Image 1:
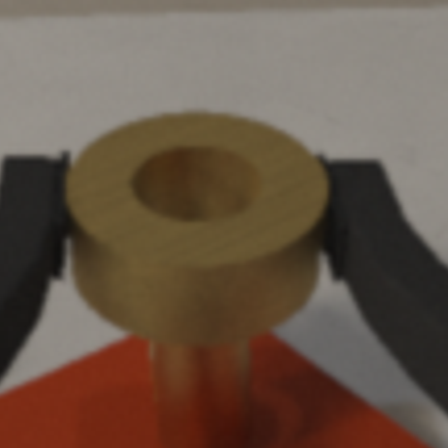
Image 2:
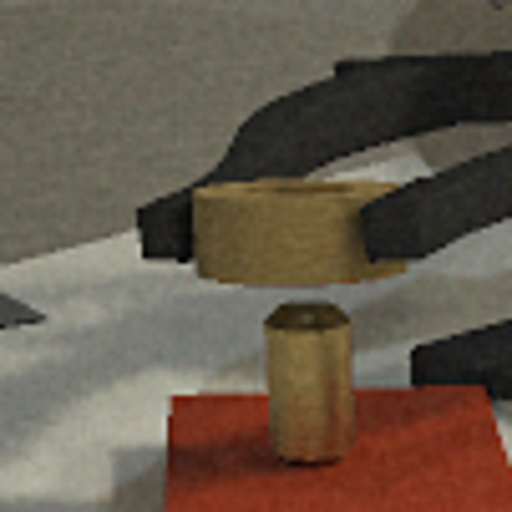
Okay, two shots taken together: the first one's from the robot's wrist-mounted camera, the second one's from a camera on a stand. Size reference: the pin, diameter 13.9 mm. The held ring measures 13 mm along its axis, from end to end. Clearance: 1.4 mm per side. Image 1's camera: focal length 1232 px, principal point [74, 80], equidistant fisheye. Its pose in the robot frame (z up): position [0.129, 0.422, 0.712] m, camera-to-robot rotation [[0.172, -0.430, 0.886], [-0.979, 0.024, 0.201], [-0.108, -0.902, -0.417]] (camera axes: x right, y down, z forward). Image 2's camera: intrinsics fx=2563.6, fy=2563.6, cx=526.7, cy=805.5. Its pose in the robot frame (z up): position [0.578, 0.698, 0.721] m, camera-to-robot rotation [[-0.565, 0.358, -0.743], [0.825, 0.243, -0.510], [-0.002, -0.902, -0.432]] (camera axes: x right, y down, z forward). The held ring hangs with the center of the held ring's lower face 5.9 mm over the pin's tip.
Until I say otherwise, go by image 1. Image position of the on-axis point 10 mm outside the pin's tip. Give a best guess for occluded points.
[192, 238]
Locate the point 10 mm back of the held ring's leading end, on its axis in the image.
[196, 200]
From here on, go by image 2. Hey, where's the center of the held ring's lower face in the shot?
[302, 272]
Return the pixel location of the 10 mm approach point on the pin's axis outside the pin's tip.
[304, 246]
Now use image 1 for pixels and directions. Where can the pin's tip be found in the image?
[196, 301]
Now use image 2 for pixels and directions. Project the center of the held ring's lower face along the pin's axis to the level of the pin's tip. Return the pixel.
[303, 309]
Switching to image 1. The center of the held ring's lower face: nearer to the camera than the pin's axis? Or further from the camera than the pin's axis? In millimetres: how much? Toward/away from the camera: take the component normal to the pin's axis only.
0.6 mm further
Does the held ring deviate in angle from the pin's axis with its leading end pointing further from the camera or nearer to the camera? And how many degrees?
6° further
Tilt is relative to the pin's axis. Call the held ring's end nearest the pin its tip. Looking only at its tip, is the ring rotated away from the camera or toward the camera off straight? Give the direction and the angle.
Away from the camera, 6°
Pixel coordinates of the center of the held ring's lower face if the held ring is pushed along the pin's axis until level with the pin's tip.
[198, 298]
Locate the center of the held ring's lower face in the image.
[195, 261]
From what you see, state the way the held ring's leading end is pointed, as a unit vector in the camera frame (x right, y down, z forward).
[0.05, 0.86, 0.51]
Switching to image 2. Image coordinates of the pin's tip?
[307, 308]
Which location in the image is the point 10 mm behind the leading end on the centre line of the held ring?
[299, 208]
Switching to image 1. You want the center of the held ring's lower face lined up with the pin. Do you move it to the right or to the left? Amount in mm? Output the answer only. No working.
0.2 mm left
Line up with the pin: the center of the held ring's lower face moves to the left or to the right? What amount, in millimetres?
0.2 mm left
